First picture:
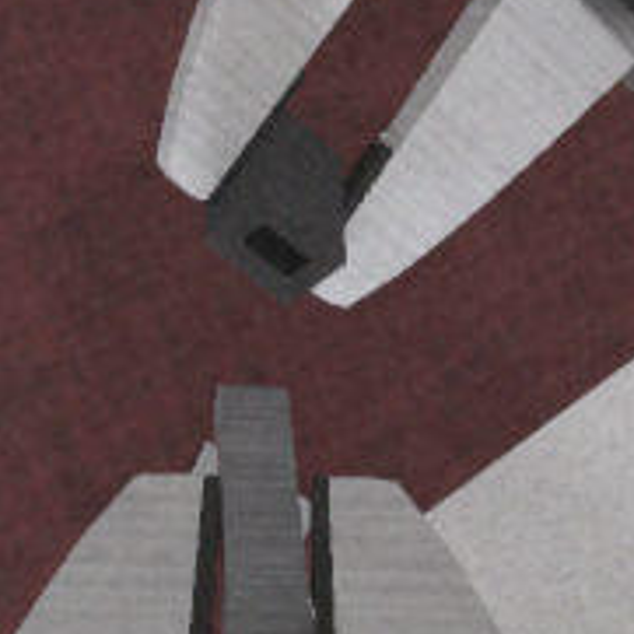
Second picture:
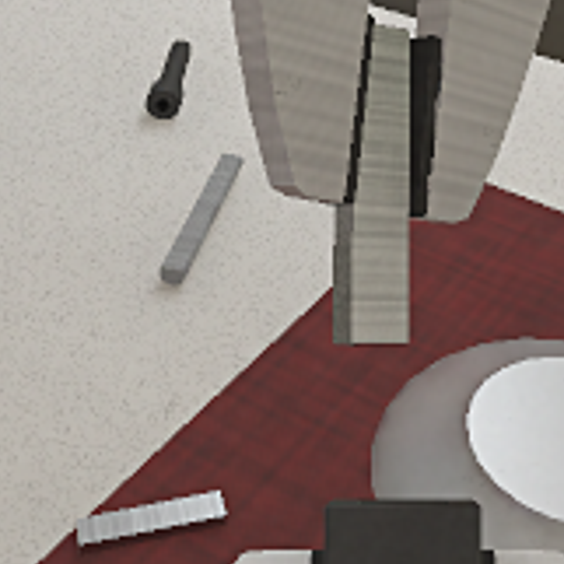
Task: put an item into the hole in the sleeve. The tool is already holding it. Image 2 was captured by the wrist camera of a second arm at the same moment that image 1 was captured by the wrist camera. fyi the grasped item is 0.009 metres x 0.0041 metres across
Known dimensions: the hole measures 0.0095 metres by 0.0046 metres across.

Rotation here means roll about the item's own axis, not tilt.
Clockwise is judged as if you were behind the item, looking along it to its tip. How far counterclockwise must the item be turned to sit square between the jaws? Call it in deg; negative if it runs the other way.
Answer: 5.5
